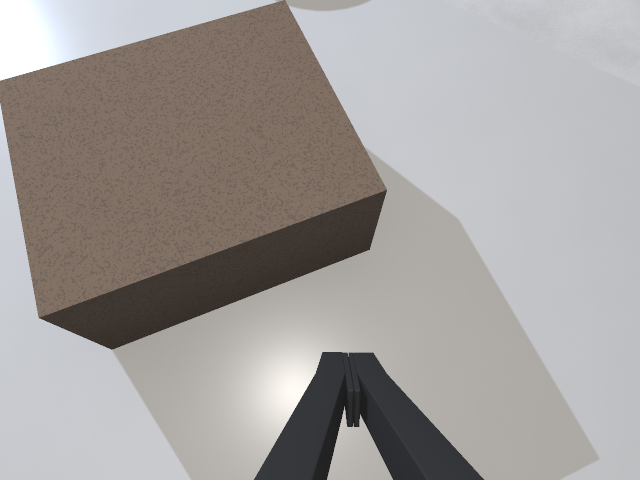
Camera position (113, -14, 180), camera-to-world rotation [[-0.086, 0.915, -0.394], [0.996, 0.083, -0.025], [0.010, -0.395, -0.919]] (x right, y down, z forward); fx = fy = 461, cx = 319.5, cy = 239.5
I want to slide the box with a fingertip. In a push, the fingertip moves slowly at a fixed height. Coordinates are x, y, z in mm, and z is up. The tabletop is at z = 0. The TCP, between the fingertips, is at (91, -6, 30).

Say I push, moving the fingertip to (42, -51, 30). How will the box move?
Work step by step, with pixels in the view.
The push goes from (347, 367) to (231, 216).
In the view, it goes mostly up.
The center of mass is at (199, 173). Projected to the push's height, it's at (196, 167).
The push's line passes through the center of mass.
Pushing up, through the center of mass, slides it with almost no turn.
Answer: It slides along with almost no turn.

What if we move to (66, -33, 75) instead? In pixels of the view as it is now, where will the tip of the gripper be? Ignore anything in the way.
(258, 227)

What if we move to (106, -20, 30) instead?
(299, 414)
